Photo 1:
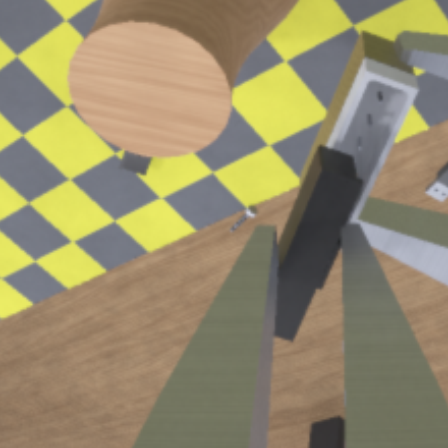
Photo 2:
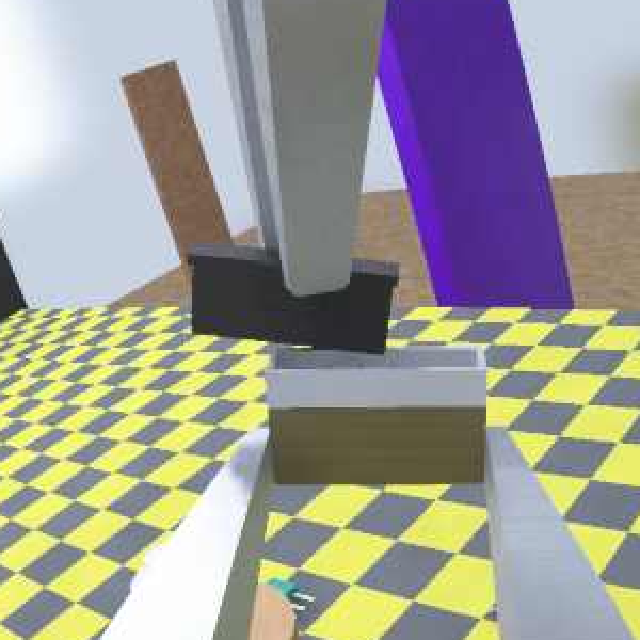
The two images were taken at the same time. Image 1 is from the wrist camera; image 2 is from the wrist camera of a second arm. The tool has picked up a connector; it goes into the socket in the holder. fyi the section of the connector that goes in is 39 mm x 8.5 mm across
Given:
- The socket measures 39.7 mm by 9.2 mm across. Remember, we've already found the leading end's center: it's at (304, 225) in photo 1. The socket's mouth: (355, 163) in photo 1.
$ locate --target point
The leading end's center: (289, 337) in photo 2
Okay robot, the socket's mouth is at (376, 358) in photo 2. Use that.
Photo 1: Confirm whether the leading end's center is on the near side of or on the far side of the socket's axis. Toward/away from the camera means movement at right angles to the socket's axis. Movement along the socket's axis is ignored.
far side
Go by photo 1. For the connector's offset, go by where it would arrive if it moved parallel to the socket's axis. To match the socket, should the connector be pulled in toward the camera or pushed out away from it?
Pulled in
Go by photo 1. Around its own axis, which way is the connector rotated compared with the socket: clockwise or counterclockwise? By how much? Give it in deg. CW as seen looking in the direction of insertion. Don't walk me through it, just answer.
0.8° clockwise
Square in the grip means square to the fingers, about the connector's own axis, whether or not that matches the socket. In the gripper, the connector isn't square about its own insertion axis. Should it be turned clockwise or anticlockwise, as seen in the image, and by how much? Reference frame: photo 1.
anticlockwise, 22.9°
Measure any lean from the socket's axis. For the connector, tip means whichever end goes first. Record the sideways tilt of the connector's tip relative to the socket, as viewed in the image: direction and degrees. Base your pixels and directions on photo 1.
Left, 2.7°
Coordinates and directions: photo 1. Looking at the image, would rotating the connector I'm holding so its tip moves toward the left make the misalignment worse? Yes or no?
Yes
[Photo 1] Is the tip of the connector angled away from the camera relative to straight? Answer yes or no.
yes
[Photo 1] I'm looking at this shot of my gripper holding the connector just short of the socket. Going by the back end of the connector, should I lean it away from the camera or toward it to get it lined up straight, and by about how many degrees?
Away from the camera, 7.3°
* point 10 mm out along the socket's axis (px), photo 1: (356, 186)
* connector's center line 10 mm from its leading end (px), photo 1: (305, 245)
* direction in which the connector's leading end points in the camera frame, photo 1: [-0.04, -0.42, 0.91]
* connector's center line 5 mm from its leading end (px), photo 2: (290, 313)
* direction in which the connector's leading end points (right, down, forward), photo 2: [-0.11, 0.89, 0.44]
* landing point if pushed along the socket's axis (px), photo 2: (290, 349)
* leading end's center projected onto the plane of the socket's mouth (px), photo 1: (305, 218)
